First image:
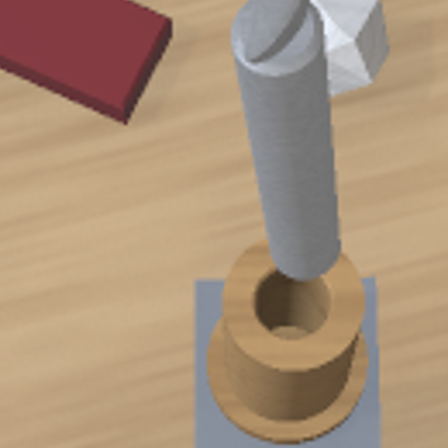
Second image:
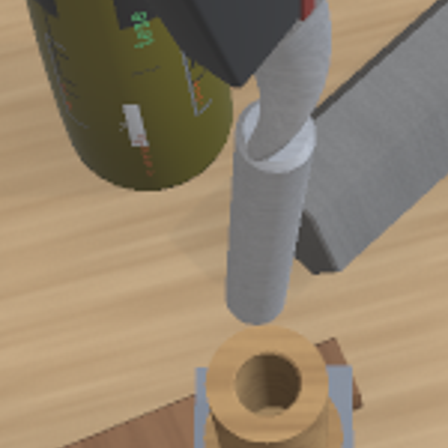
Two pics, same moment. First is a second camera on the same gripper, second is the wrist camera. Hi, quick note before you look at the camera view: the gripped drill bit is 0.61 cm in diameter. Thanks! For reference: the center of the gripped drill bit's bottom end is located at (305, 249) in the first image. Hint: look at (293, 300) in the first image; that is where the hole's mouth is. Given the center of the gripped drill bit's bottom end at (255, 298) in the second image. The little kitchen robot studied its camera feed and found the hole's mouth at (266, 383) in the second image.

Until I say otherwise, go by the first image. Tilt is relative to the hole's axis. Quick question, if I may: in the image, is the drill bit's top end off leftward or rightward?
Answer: It is off 6° leftward.
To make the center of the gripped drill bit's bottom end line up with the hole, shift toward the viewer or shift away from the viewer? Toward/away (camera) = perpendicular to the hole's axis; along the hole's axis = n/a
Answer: away
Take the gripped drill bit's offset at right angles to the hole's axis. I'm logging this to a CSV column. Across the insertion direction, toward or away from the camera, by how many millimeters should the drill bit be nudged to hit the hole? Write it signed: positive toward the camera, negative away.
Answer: -2
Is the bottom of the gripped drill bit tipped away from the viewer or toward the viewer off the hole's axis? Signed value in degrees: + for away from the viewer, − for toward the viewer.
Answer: -2
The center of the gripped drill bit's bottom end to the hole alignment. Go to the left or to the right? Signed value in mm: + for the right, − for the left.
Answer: -1
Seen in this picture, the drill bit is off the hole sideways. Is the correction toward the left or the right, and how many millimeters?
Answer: Toward the left, 1 mm
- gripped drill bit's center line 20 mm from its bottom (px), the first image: (291, 139)
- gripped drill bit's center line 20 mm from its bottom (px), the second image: (265, 214)
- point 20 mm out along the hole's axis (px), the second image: (258, 315)
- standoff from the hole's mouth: 19 mm
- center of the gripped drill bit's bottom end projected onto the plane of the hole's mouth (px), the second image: (263, 366)
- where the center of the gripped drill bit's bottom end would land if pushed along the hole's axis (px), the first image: (297, 320)
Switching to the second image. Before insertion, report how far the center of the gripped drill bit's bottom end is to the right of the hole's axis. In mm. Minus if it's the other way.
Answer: 0
